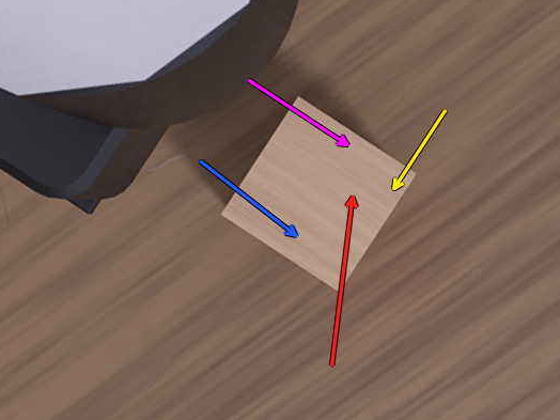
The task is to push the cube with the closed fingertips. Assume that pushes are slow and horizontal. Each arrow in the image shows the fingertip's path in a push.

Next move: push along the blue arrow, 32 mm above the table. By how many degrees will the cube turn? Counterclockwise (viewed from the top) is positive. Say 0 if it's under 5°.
26
